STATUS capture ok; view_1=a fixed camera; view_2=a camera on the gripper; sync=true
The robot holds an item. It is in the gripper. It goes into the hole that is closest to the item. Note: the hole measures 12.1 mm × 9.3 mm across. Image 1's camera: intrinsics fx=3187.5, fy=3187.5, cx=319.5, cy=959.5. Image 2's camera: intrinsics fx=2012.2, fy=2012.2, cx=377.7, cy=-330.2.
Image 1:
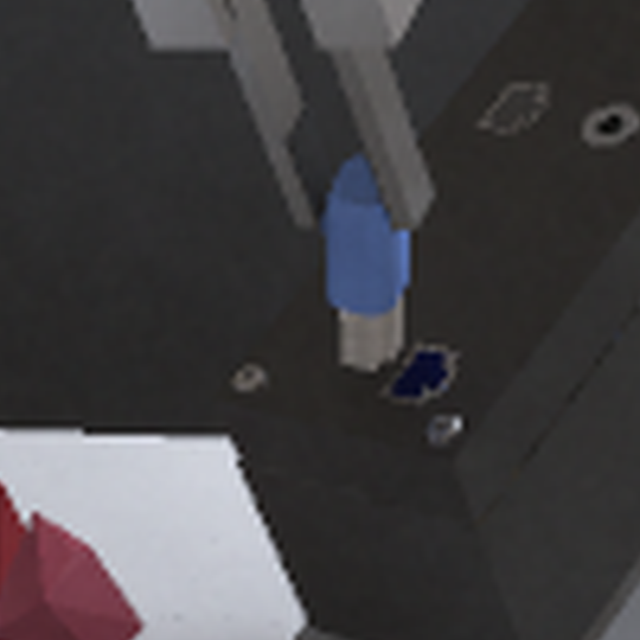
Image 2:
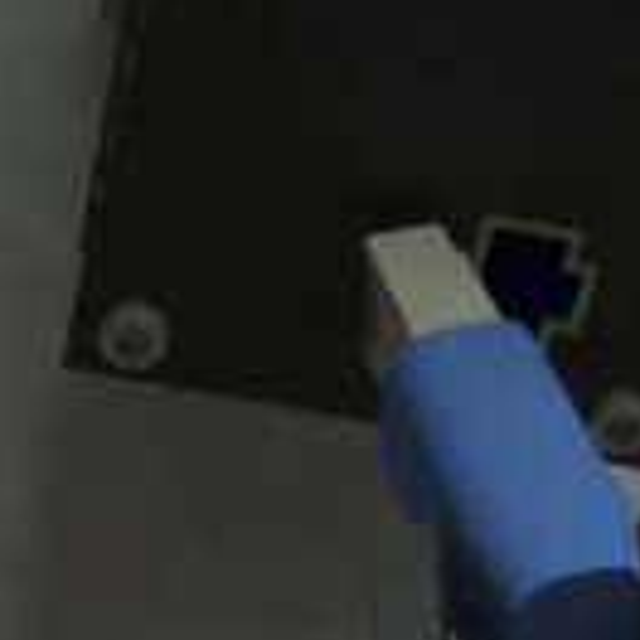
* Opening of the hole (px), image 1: (419, 374)
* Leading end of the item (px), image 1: (370, 346)
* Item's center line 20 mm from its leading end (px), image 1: (368, 266)
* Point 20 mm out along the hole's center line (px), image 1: (389, 293)
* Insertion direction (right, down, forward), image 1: [0.29, 0.59, 0.76]
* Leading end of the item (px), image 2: (401, 286)
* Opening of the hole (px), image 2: (514, 287)
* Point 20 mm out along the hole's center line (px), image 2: (536, 454)
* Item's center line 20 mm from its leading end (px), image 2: (479, 444)
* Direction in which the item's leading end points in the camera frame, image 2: [-0.29, -0.32, 0.90]
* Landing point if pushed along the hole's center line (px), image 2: (400, 259)
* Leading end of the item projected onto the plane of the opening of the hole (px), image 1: (375, 360)
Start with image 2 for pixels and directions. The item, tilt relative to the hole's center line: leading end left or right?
Left
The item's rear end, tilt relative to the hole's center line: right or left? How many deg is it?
15.6° right
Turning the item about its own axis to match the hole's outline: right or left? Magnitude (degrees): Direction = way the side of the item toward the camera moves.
12.9° right
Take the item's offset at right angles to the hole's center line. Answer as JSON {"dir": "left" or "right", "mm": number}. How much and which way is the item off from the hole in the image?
{"dir": "left", "mm": 9.7}
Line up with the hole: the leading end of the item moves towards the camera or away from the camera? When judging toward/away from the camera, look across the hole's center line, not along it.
Away
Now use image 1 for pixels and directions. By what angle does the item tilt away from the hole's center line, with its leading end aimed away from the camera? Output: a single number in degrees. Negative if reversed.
+7.1
